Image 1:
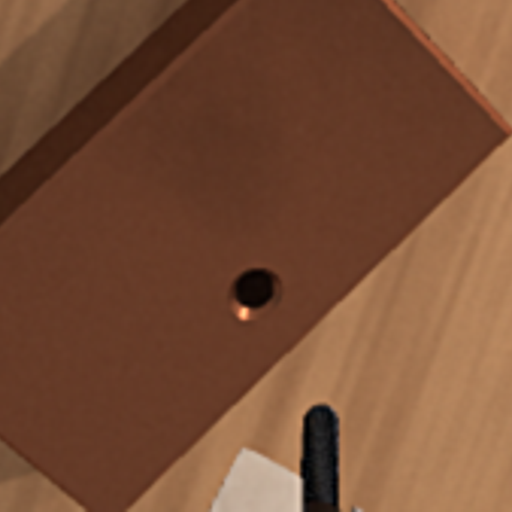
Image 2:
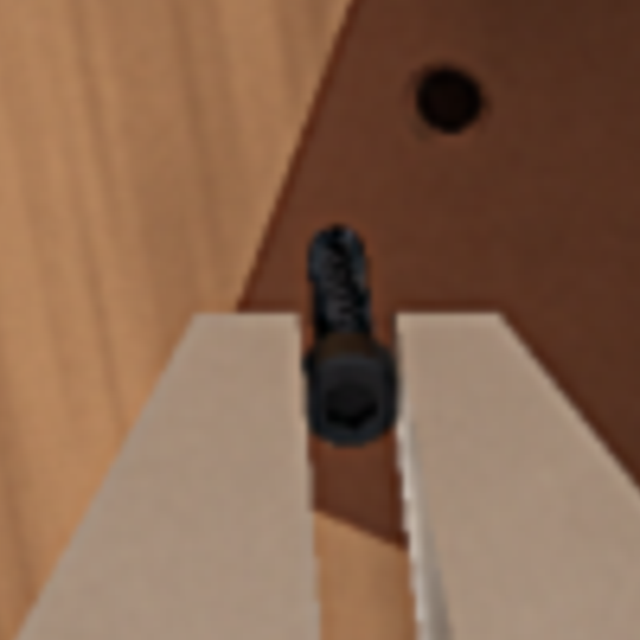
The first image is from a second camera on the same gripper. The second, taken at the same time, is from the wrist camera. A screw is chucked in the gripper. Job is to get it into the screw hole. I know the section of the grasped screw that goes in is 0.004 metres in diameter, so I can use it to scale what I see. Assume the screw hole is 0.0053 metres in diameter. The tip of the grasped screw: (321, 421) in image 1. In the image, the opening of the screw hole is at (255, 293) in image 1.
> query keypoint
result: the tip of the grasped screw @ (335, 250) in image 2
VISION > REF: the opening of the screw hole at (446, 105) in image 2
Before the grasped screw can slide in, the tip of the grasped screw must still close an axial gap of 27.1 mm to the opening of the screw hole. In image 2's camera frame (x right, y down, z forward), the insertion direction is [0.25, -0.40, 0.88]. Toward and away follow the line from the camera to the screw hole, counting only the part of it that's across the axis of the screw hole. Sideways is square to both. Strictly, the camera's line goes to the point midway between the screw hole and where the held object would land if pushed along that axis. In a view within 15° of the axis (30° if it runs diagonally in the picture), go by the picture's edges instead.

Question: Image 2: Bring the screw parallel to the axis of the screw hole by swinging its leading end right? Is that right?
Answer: Yes
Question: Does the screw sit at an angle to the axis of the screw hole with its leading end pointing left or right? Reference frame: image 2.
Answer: Left
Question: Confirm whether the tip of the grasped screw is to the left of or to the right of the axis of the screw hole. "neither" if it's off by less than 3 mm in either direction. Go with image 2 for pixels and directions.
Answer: neither
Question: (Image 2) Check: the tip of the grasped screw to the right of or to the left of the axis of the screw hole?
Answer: Left
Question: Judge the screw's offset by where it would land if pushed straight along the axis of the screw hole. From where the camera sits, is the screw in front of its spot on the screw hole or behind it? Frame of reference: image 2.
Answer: behind
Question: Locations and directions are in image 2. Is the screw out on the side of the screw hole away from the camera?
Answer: Yes
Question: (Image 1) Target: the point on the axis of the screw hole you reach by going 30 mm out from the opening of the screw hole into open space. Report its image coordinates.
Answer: (299, 443)
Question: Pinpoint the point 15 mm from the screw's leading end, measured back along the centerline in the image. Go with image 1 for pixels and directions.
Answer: (318, 501)
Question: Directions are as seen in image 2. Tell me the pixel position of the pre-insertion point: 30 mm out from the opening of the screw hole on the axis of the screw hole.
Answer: (362, 248)
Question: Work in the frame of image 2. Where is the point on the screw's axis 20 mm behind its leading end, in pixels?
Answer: (347, 376)
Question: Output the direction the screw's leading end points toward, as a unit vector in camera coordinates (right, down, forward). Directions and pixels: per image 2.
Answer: [0.00, -0.42, 0.91]
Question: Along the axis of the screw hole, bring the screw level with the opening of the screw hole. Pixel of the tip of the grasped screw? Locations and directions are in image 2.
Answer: (414, 122)
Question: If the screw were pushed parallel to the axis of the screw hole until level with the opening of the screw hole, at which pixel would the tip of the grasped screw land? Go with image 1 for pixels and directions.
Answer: (278, 289)
